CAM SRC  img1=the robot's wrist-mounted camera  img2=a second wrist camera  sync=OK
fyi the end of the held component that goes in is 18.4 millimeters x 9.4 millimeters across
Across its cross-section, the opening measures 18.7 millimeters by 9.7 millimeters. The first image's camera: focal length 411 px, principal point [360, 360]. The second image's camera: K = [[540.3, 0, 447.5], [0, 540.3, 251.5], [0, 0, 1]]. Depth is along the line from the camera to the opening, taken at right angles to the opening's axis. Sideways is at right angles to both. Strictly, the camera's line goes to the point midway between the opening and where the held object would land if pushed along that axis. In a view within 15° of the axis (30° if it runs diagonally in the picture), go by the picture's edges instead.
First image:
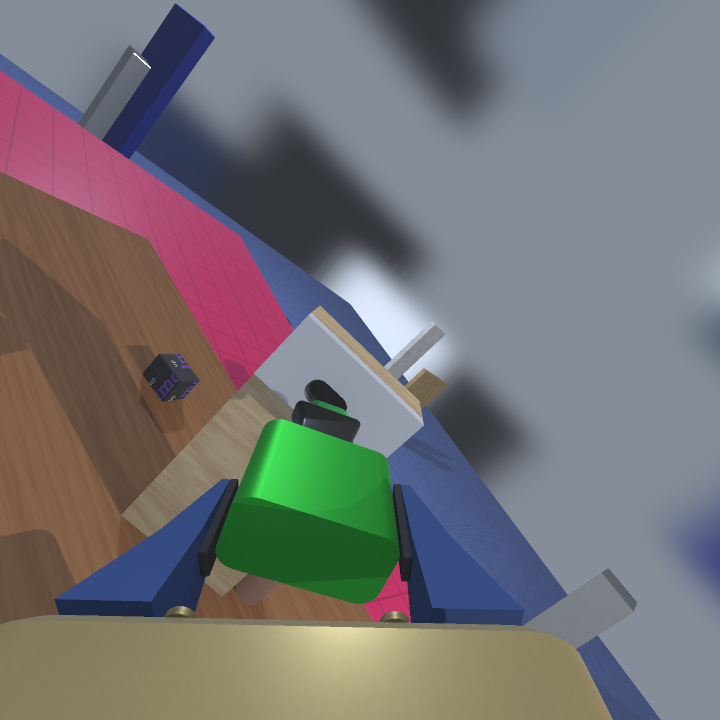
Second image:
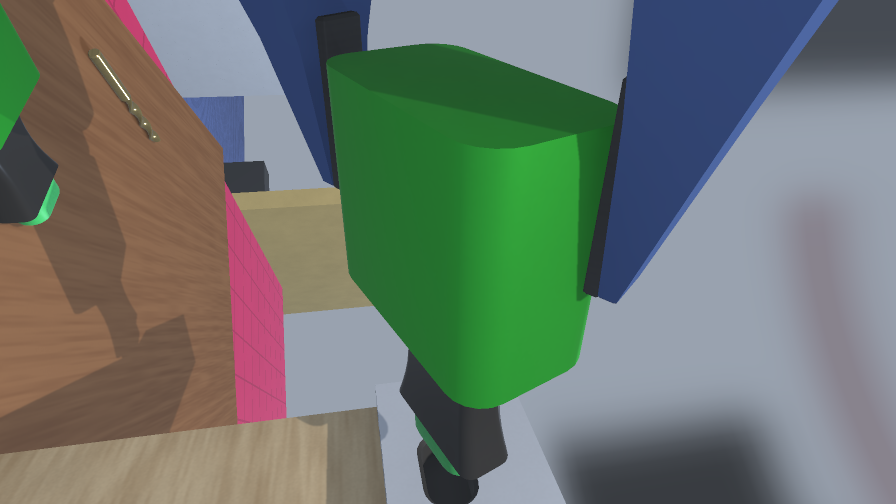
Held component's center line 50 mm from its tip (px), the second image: [455, 225]
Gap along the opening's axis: 10.8 mm

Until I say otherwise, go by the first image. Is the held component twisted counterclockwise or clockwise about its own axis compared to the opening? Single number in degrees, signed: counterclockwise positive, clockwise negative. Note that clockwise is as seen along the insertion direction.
22
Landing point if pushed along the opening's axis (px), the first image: [330, 404]

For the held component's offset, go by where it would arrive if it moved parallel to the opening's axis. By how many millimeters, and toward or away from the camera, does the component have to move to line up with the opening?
1.0 mm toward the camera.
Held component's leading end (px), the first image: [326, 413]

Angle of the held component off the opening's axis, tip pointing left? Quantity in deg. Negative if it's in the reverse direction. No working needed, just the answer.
6

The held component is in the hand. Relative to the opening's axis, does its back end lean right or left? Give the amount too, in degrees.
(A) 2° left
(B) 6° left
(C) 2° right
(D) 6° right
D

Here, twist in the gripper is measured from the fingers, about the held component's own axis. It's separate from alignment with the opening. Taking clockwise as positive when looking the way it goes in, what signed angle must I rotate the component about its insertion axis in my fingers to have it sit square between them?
-20°
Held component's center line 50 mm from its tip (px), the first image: [316, 495]
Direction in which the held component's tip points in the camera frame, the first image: [-0.01, -0.35, 0.94]

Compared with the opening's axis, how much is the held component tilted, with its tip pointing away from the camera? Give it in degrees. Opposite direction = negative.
-3
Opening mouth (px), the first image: [325, 399]
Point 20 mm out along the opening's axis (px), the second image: [446, 394]
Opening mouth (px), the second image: [446, 467]
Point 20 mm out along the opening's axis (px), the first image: [317, 418]
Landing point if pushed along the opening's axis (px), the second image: [449, 478]
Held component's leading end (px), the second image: [450, 439]
